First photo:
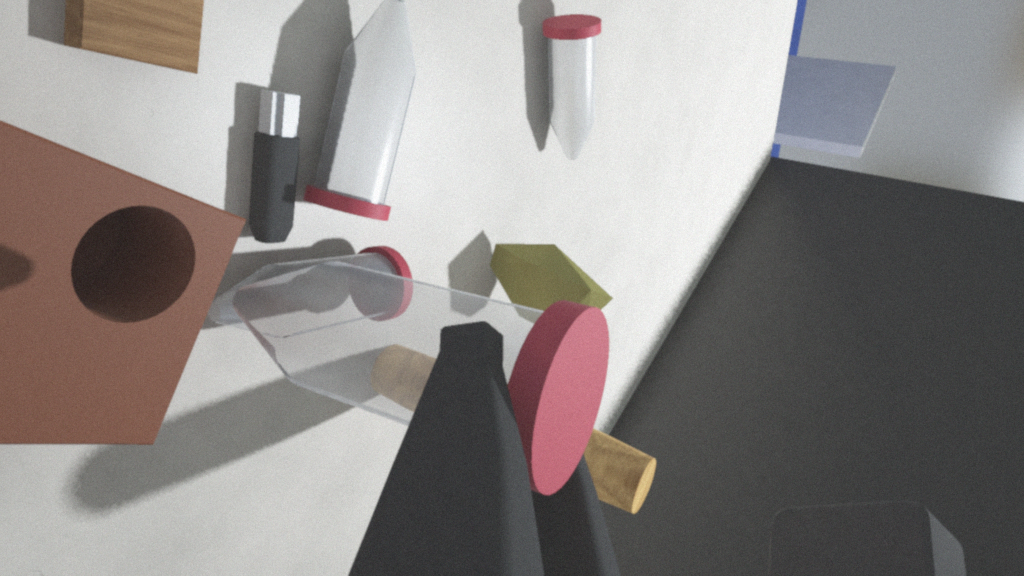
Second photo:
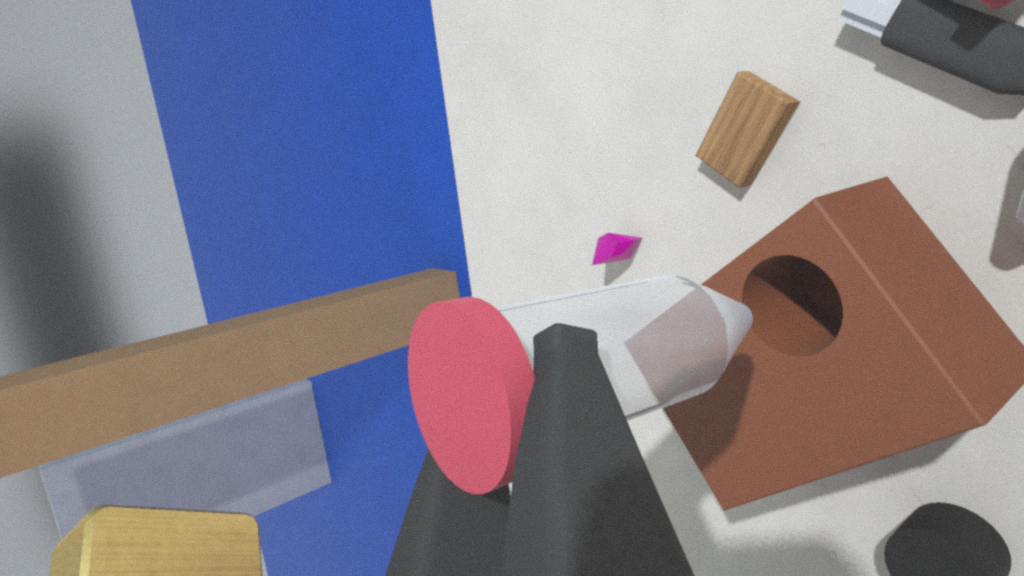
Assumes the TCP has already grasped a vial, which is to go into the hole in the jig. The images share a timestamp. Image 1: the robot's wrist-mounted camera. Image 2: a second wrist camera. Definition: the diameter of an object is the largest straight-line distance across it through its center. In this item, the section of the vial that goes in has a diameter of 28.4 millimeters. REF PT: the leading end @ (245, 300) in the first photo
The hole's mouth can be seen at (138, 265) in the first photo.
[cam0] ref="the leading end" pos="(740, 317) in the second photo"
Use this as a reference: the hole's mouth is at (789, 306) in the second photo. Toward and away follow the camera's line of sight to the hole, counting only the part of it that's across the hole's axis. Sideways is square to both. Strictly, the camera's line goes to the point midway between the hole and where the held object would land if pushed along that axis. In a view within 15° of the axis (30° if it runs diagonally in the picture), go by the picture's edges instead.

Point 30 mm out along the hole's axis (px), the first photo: (211, 300)
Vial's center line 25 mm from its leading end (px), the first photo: (324, 324)
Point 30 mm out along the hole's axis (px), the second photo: (730, 334)
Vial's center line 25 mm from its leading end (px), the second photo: (676, 335)
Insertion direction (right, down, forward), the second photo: [0.78, -0.23, 0.59]
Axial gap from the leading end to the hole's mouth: 32.0 mm
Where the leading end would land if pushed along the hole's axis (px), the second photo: (803, 288)
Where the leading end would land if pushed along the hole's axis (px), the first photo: (166, 264)
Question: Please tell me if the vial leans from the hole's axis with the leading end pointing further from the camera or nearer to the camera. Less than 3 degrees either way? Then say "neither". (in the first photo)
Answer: neither
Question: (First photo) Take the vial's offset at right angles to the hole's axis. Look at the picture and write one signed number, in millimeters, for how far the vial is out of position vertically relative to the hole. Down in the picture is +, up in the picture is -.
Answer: -3.2 mm
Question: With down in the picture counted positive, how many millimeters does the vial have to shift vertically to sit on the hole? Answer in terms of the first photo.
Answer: 3.2 mm
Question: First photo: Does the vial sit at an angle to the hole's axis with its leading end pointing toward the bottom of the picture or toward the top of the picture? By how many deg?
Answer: 5 degrees down
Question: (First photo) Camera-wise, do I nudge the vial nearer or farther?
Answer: nearer
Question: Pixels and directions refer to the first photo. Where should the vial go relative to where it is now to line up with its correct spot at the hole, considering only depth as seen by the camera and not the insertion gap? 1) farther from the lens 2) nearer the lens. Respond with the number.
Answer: 2
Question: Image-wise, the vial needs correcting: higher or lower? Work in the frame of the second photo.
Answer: Lower
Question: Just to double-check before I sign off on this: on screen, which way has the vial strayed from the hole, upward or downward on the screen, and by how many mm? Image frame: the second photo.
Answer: Upward, 2.9 mm
